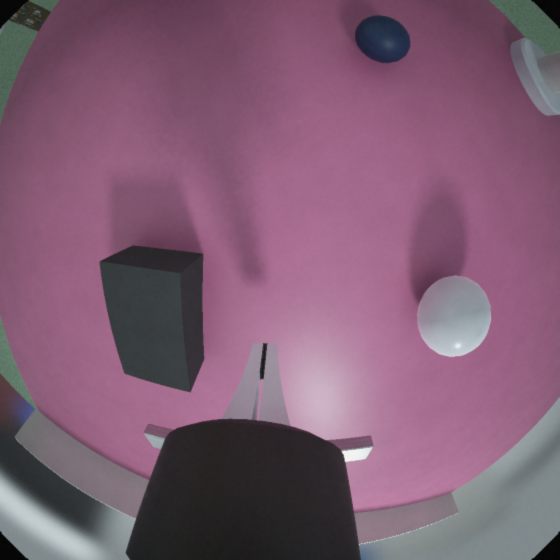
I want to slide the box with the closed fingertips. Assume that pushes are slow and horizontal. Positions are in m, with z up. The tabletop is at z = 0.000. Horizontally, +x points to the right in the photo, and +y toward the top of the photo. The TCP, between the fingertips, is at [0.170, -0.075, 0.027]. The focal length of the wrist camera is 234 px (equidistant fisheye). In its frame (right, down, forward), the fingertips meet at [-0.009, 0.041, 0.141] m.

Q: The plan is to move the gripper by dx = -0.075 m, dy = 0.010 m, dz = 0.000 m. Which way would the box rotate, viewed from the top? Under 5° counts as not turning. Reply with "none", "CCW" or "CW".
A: none

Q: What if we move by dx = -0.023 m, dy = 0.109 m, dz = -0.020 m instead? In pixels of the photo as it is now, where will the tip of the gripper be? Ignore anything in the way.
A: [224, 162]

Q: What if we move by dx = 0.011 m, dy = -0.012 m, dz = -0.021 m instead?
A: [283, 342]

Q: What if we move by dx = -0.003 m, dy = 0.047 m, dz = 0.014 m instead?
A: [254, 285]

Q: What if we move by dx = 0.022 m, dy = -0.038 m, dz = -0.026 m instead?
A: [297, 364]

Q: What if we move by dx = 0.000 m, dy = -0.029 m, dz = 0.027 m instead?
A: [264, 409]

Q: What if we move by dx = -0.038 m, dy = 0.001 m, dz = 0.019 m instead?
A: [198, 360]

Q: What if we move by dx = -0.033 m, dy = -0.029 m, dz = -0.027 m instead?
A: [228, 353]
